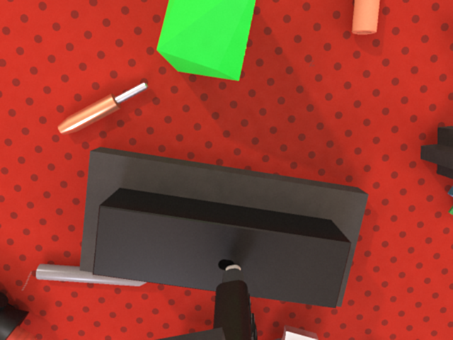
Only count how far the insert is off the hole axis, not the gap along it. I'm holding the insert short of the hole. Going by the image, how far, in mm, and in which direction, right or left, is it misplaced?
3 mm, right

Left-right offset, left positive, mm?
-3 mm

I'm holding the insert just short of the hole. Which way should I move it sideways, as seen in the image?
Left.

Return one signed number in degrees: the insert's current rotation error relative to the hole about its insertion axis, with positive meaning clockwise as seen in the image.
-21

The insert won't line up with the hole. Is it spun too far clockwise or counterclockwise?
It's spun 21° too far counterclockwise.

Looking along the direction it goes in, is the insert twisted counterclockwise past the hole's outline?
Yes.

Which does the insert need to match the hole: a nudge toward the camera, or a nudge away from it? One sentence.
It needs a nudge toward the camera.

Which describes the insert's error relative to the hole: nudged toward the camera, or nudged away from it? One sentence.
It's nudged away from the camera.
